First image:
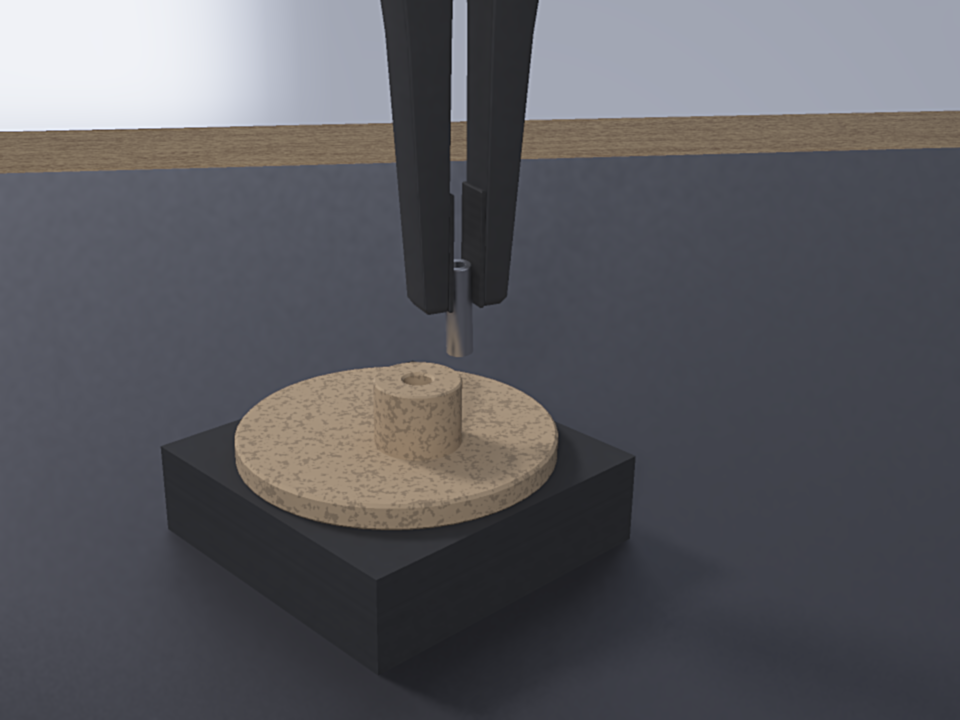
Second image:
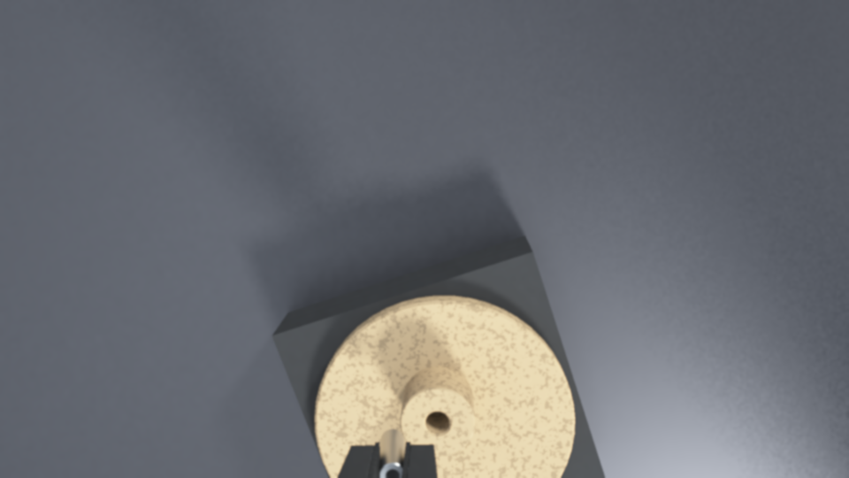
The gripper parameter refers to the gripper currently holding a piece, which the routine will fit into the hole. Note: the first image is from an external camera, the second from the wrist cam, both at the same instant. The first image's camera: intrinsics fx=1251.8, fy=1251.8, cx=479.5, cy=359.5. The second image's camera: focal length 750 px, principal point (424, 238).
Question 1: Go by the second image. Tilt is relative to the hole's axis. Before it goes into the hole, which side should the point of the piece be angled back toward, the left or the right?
It should be angled back toward the right.

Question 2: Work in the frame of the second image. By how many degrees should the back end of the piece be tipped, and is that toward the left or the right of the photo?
4°, toward the left.

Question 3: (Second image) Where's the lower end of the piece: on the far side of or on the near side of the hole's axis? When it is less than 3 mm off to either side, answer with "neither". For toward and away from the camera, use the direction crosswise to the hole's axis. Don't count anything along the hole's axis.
far side

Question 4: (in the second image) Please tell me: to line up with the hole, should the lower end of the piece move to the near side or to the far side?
near side

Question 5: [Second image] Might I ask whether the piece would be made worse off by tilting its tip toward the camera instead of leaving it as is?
No

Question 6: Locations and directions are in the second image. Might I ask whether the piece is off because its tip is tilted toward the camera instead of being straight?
No
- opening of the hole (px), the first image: (417, 378)
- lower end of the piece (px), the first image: (459, 350)
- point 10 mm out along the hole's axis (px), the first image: (417, 336)
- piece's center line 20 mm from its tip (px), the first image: (457, 268)
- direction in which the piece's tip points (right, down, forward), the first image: [0.02, 0.88, 0.48]
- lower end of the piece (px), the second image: (392, 440)
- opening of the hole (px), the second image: (437, 423)
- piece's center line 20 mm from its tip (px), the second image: (392, 474)
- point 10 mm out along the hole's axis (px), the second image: (436, 441)
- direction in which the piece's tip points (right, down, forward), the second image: [-0.04, -0.12, 0.99]
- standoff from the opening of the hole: 3.7 mm
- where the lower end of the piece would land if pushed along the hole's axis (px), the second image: (393, 433)
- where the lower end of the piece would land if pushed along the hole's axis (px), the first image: (459, 365)

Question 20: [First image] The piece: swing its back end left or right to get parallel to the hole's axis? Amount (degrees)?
right, 2°

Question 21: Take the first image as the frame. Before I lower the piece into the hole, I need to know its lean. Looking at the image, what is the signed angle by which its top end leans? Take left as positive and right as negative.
2°

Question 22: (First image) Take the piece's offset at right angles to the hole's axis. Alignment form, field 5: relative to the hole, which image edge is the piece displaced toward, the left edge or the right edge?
Right edge
